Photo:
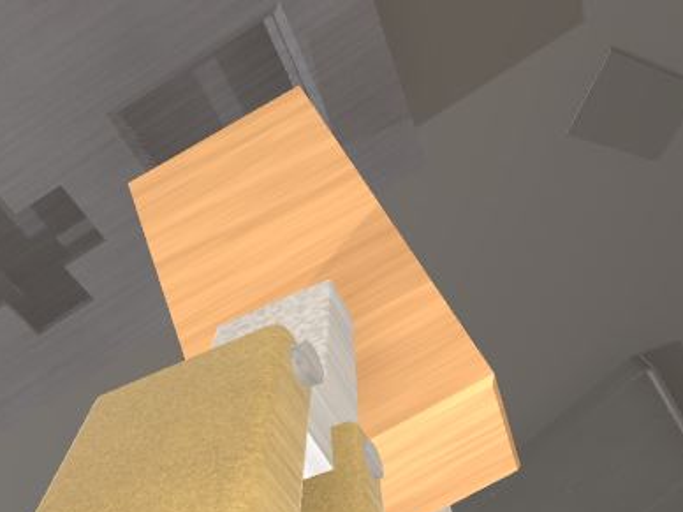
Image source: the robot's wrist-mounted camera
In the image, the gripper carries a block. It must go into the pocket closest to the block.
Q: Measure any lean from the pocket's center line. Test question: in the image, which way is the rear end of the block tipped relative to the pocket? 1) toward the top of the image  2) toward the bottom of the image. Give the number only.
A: 2

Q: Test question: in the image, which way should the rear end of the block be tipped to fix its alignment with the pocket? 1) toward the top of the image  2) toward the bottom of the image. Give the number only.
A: 1

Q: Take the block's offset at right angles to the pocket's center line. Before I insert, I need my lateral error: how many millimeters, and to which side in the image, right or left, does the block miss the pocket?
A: 5 mm, left

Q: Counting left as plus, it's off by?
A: 5 mm

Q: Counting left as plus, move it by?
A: -5 mm

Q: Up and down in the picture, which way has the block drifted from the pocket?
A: Down

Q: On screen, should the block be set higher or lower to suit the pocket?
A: higher

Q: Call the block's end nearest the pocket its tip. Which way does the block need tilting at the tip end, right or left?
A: Left
